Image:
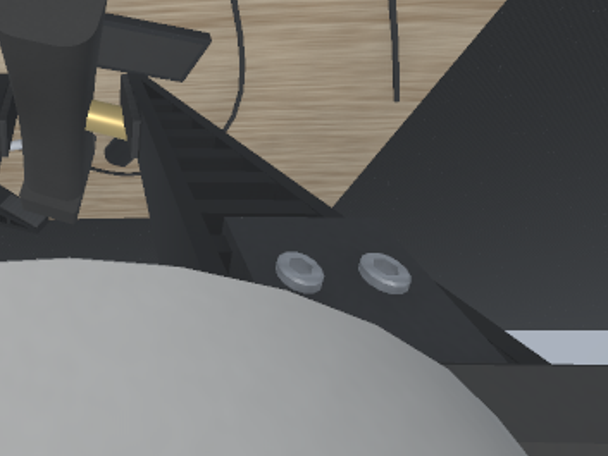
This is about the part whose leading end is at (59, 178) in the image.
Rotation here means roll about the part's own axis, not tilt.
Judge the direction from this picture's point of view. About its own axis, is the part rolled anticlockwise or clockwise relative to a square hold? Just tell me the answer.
Clockwise

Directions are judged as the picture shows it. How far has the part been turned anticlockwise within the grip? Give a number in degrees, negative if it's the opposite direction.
-16

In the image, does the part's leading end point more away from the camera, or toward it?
Away

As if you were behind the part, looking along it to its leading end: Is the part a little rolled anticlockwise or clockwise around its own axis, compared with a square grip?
Clockwise
